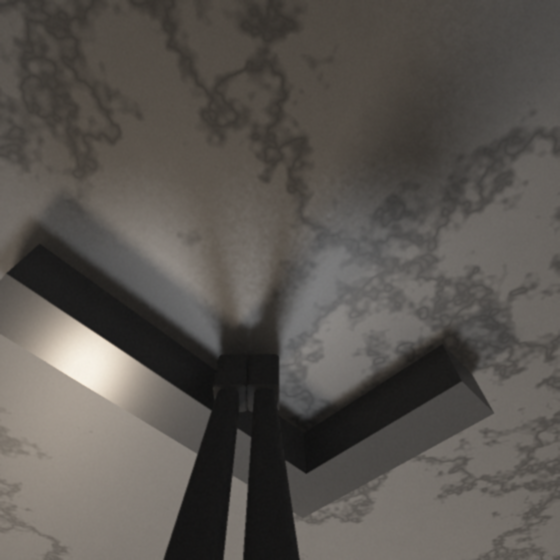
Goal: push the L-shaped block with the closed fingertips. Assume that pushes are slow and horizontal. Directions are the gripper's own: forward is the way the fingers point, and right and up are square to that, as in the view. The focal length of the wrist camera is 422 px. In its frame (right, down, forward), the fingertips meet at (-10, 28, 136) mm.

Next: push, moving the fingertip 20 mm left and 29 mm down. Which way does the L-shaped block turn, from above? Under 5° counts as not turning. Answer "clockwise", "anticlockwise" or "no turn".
anticlockwise
